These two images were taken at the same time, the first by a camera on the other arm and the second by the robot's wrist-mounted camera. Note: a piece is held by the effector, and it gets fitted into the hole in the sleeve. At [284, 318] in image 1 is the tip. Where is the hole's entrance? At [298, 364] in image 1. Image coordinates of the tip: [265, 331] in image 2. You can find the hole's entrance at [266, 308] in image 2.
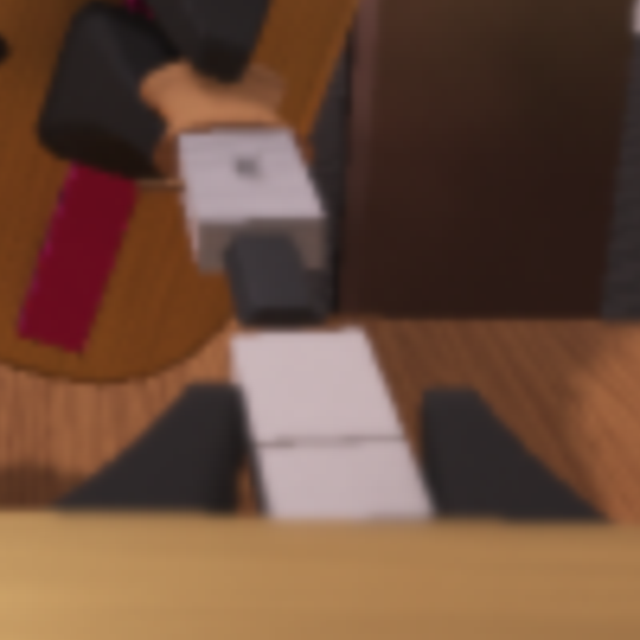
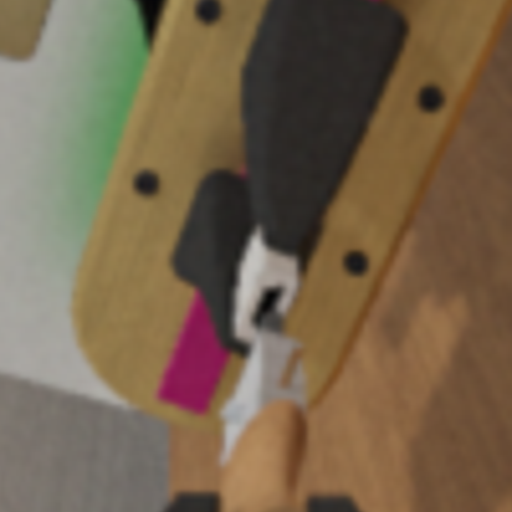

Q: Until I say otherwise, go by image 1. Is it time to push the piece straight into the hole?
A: Yes. It's lined up and straight, so guide it straight in.
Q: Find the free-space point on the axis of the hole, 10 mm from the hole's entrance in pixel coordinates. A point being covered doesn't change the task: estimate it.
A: [283, 315]
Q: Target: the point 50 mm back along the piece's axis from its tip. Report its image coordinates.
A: [228, 137]
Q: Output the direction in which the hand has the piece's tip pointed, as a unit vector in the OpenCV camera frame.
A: [0.17, 0.42, -0.89]
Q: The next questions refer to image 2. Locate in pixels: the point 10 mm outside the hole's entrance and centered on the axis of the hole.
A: [265, 332]
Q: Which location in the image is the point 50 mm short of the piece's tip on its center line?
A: [261, 496]
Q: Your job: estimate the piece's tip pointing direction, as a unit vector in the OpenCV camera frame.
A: [-0.01, -0.41, 0.91]
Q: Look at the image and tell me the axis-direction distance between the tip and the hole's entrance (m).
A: 0.009 m
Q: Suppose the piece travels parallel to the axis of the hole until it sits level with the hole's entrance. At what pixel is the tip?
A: [266, 308]
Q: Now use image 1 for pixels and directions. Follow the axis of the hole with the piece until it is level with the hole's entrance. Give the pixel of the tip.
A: [297, 364]
